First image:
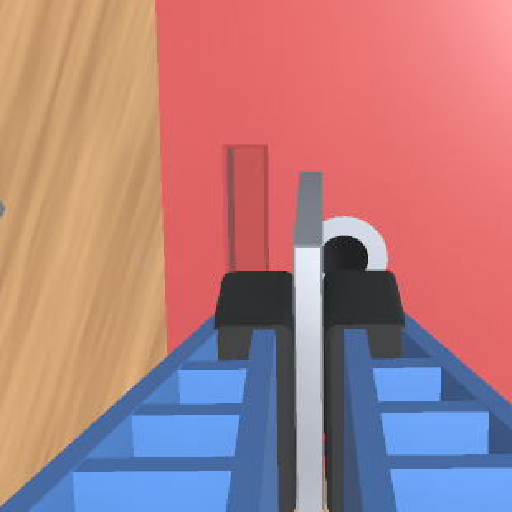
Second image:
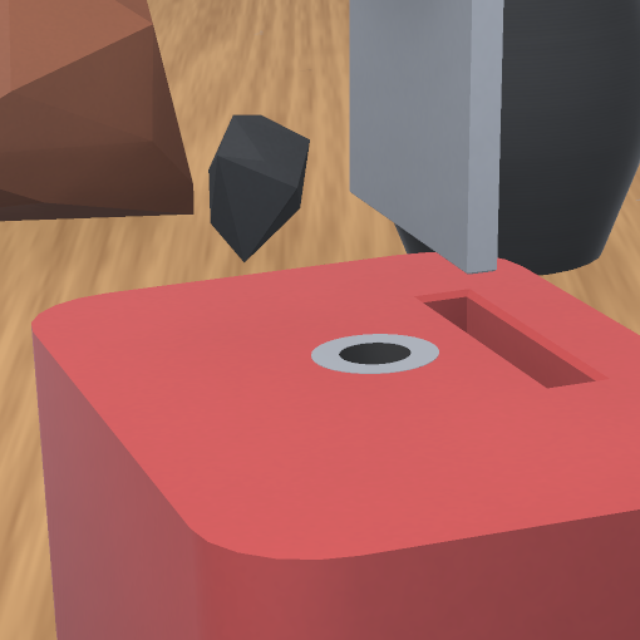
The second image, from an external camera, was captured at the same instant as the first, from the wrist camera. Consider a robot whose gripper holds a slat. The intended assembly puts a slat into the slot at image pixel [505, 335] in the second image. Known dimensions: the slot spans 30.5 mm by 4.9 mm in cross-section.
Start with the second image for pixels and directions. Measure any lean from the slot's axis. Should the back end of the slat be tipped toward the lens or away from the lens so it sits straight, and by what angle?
Away from the lens, 2°
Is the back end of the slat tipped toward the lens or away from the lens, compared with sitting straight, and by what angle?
Toward the lens, 2°
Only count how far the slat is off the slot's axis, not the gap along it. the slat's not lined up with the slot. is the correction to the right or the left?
to the right
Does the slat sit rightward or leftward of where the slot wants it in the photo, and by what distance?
Leftward, 8.0 mm
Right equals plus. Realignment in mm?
8.0 mm
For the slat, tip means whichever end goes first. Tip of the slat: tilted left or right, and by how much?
Left by 2°
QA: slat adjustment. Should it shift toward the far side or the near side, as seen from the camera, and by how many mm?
Far side, 3.8 mm
